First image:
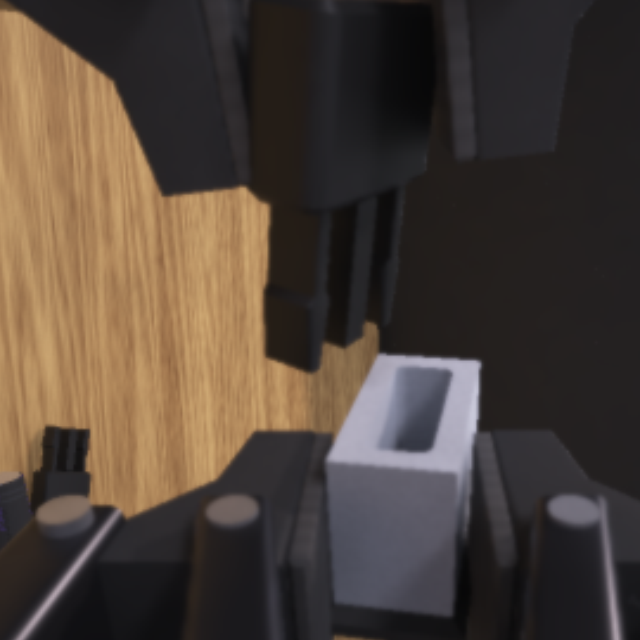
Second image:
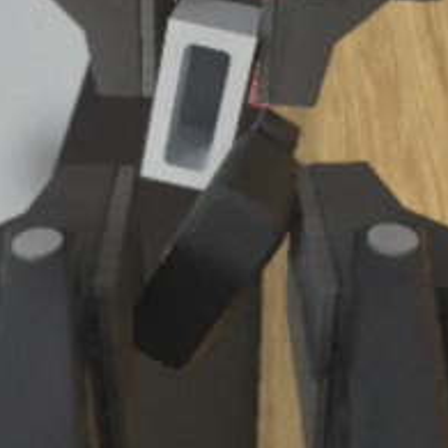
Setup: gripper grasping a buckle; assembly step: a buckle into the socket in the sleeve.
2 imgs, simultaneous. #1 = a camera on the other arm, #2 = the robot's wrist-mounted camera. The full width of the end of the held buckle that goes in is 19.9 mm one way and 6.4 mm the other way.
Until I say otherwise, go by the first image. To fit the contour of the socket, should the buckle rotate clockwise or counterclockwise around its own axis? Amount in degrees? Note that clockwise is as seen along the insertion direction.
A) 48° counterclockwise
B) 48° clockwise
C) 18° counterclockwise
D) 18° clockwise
C
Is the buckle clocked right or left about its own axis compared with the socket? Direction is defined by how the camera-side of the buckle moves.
Left
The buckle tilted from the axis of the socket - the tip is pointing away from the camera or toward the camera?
Away
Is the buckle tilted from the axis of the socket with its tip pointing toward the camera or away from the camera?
Away
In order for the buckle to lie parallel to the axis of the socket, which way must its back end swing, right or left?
Left
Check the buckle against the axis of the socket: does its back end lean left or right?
Right
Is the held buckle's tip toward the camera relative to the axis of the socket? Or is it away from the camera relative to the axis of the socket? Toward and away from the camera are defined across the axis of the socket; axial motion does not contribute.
Away
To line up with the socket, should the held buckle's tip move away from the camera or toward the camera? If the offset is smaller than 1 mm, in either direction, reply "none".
Toward
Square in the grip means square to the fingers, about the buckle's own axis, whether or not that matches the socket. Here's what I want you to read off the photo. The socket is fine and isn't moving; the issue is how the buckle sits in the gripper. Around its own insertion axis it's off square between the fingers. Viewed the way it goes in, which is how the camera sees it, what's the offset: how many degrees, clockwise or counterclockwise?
30 degrees clockwise
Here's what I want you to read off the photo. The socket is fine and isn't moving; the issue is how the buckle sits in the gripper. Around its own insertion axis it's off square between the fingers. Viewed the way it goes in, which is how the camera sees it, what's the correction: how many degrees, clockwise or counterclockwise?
30 degrees counterclockwise
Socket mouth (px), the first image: [412, 404]
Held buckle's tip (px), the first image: [331, 338]
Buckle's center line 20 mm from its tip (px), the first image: [344, 167]
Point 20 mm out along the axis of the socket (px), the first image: [412, 232]
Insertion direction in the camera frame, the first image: [0.00, 0.89, 0.46]
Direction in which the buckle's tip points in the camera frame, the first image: [-0.12, 0.86, 0.50]
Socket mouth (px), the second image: [196, 110]
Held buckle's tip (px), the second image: [253, 163]
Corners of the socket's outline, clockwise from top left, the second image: [185, 41], [233, 52], [206, 173], [161, 163]
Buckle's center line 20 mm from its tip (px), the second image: [227, 222]
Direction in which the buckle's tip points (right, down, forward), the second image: [0.22, -0.34, 0.91]
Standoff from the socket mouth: 5.9 mm
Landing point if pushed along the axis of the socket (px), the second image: [255, 147]
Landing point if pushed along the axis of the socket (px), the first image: [333, 383]
